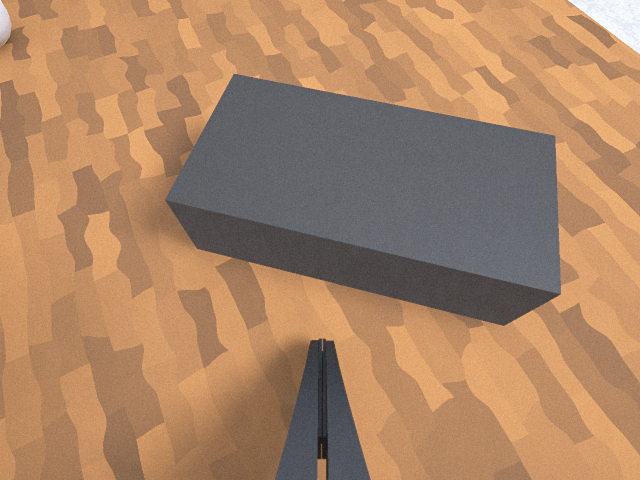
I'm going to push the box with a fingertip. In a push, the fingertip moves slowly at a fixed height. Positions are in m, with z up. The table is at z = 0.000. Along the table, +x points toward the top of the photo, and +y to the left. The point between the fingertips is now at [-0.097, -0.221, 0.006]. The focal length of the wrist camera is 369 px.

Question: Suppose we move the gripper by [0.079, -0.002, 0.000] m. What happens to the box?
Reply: It slides, and turns clockwise by about 40° (seen from above).
